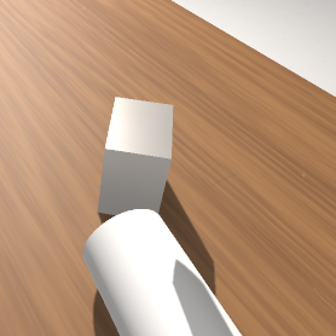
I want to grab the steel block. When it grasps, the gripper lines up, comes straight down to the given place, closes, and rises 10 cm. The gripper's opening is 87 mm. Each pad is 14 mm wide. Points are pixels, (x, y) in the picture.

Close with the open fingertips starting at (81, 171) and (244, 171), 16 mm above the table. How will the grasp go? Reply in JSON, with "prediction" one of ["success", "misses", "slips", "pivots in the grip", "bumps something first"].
{"prediction": "success"}
